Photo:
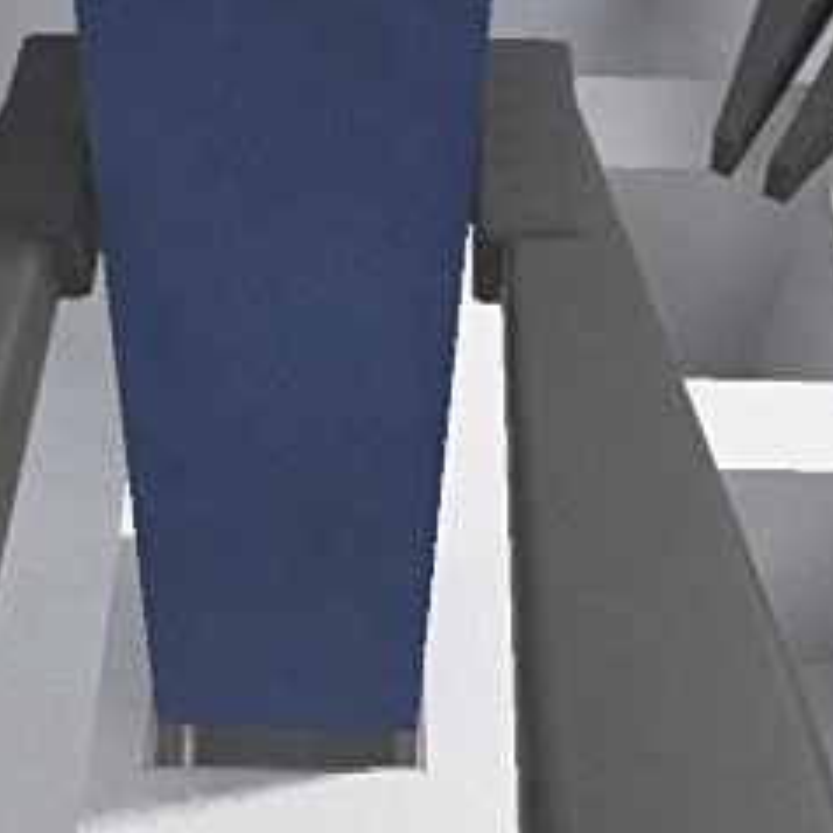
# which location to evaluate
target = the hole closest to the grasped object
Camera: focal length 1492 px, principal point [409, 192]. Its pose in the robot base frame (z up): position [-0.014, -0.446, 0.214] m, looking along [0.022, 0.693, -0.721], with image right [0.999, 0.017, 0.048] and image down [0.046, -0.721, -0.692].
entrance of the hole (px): [291, 640]
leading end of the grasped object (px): [296, 614]
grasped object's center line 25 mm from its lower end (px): [296, 473]
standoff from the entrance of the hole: 4.6 mm
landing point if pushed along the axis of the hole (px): [296, 634]
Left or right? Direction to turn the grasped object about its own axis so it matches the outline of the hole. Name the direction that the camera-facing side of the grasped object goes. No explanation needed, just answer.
right
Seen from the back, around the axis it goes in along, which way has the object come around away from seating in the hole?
Clockwise
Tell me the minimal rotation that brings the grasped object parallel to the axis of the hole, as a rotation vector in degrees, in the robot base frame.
[5, 0, 0]
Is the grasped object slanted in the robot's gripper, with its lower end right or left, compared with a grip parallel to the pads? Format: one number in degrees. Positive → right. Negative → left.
-3
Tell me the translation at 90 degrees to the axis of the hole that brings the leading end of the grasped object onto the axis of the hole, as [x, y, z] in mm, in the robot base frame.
[-0.5, -0.8, 0.0]
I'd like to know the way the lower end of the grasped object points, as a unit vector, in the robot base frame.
[0.00, -0.09, -1.00]
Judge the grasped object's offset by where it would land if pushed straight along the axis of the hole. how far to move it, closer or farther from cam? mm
closer, 0.7 mm
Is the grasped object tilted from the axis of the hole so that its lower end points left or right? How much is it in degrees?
1° left
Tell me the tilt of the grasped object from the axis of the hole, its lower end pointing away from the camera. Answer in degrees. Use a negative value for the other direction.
-5
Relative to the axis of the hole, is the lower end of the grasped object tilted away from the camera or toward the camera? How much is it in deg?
5° toward
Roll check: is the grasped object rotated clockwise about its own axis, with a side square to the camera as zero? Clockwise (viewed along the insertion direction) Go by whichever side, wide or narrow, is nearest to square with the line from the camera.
yes
